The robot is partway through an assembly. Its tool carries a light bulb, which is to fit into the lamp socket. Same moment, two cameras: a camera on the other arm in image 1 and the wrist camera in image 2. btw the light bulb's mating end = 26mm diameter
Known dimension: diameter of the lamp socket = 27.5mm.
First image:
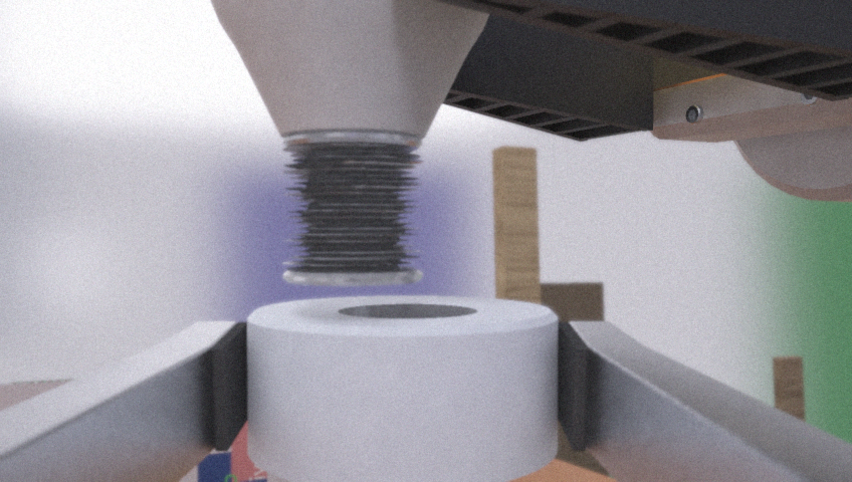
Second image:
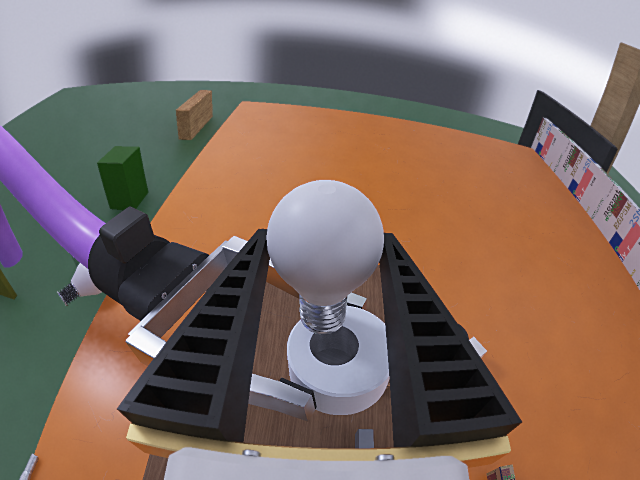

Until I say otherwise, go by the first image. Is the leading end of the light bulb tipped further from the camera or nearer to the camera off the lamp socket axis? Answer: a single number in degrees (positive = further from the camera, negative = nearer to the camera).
0
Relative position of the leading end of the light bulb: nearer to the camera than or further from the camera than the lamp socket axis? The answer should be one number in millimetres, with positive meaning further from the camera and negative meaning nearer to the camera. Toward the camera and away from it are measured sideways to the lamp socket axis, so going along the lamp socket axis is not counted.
-11.6
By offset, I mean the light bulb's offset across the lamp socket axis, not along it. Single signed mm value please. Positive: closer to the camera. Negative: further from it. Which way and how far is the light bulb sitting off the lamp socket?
11.6
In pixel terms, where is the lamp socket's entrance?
(407, 310)
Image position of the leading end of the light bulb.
(353, 281)
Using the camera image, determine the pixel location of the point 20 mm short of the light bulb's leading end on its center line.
(353, 170)
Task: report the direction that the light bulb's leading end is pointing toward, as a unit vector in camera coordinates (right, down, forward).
[0.00, 1.00, 0.02]
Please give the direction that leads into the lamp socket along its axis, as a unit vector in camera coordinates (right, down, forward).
[0.00, 1.00, 0.02]
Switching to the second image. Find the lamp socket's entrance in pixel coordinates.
(334, 344)
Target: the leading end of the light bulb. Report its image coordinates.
(322, 317)
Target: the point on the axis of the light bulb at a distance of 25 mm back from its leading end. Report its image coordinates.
(323, 287)
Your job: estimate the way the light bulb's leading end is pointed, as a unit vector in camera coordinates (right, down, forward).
[-0.03, 0.76, 0.65]
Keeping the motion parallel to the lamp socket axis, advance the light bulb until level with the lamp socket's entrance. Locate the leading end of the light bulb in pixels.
(322, 324)
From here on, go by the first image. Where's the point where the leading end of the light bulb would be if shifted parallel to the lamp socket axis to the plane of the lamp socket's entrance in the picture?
(353, 317)
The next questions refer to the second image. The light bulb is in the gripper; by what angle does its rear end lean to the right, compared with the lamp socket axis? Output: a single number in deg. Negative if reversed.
0
